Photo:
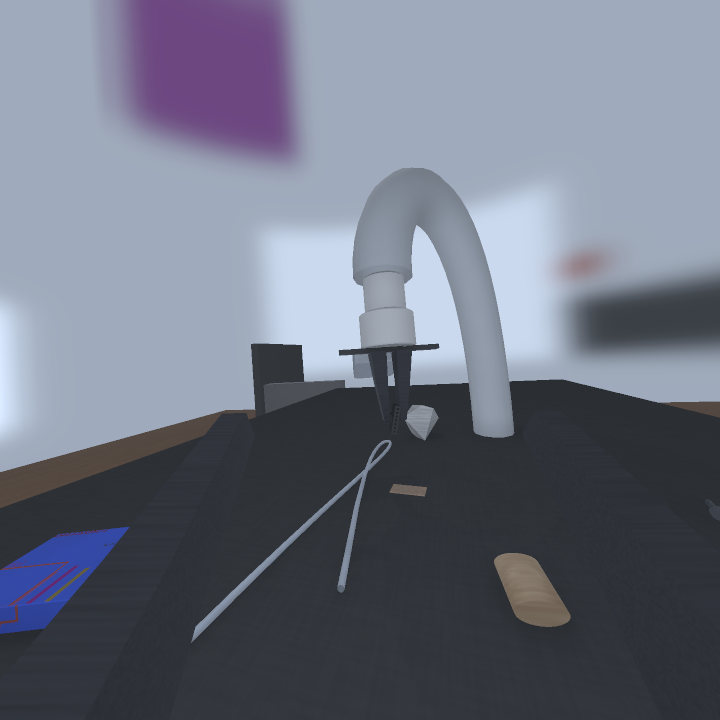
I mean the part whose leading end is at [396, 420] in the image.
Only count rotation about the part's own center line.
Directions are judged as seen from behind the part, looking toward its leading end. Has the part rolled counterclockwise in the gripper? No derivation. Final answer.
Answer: Yes
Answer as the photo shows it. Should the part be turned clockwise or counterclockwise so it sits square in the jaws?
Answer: Counterclockwise
